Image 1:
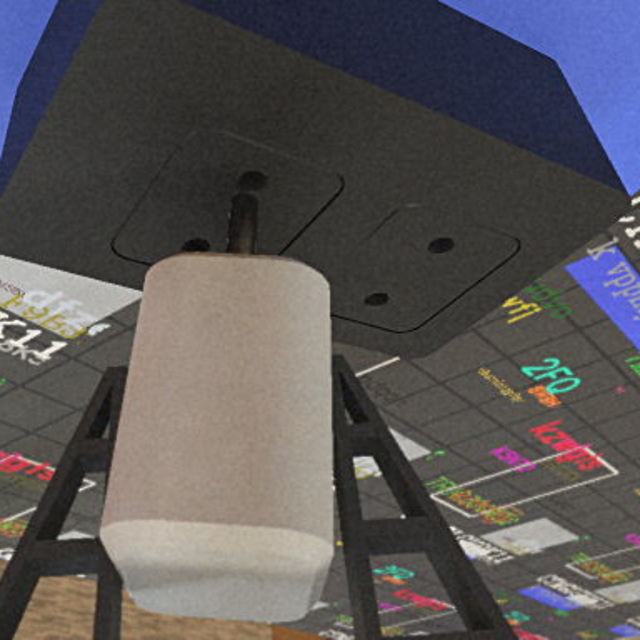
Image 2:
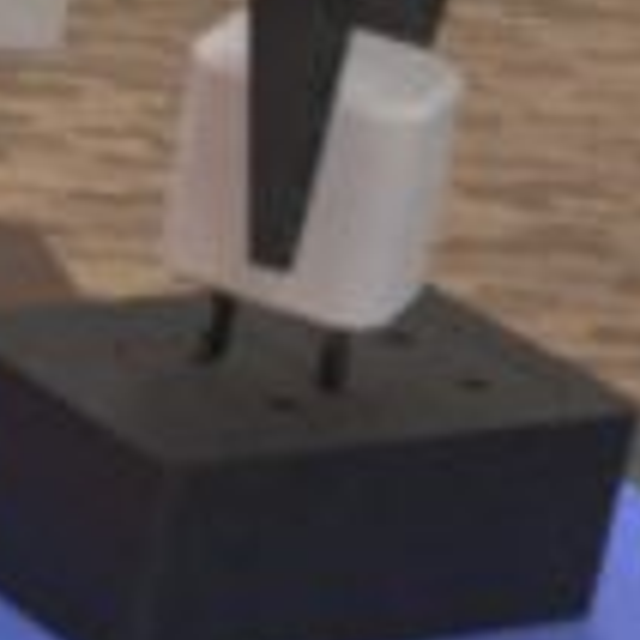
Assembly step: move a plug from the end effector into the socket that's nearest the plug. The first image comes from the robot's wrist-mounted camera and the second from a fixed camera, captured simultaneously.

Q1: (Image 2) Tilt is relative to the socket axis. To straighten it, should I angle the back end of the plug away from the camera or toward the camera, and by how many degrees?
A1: Away from the camera, 7 degrees
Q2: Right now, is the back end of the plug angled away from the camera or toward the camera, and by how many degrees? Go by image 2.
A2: Toward the camera, 7 degrees
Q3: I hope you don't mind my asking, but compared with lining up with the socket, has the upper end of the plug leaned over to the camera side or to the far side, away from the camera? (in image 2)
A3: Camera side
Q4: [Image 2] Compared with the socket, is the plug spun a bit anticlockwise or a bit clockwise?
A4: anticlockwise
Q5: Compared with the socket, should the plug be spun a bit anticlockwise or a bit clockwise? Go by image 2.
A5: clockwise
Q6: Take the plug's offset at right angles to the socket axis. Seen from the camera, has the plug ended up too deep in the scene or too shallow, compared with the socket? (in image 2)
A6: Too deep
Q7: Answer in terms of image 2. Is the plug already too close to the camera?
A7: No
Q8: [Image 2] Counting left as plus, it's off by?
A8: -4 mm
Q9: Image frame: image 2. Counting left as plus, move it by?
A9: 4 mm
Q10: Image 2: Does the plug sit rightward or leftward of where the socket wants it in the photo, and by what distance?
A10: Rightward, 4 mm
